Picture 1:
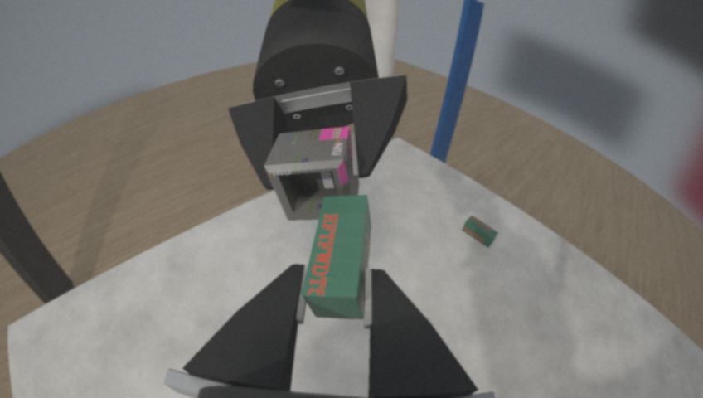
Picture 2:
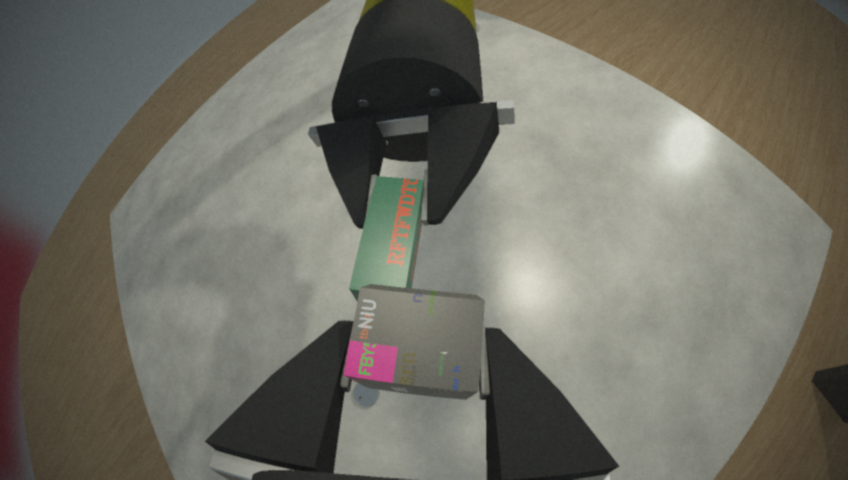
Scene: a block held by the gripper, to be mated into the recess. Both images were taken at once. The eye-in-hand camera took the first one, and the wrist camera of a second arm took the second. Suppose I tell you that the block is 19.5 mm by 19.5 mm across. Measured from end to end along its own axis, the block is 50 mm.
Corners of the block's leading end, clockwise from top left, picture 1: (324, 195), (367, 194), (371, 223), (332, 224)
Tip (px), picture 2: (379, 302)
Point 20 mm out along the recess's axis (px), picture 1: (302, 227)

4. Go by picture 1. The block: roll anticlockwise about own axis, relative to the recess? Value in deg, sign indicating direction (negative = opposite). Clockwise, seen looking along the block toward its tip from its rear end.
0.1
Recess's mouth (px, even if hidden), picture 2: (422, 304)

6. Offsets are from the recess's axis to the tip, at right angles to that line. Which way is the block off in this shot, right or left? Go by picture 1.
It's off to the right.

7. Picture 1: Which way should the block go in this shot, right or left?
It should go left.
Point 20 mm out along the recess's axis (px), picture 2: (429, 251)
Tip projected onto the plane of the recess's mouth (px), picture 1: (349, 206)
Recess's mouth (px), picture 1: (311, 193)
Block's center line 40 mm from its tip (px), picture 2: (397, 210)
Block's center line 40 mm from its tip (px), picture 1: (337, 285)

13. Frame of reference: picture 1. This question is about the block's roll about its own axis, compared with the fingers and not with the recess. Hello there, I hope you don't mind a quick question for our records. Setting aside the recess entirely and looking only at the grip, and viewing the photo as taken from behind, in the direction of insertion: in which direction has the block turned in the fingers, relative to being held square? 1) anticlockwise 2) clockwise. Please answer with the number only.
1

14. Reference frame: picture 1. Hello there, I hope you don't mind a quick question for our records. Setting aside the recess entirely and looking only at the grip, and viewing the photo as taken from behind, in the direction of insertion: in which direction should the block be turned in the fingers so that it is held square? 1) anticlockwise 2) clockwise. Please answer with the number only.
2
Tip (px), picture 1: (348, 210)

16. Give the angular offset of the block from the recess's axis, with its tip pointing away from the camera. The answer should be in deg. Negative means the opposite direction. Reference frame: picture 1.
0.6

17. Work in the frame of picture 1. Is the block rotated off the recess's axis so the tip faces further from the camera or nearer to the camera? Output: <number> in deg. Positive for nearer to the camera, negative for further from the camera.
-0.6
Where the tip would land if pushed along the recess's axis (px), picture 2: (378, 307)

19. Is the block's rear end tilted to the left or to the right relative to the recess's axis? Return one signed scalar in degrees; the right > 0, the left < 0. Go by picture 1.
-1.1

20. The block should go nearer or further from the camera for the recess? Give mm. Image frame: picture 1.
Nearer, 4 mm.

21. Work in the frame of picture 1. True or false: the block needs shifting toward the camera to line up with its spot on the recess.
True

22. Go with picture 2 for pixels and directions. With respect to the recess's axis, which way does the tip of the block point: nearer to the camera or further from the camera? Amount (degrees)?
Further, 1.0°
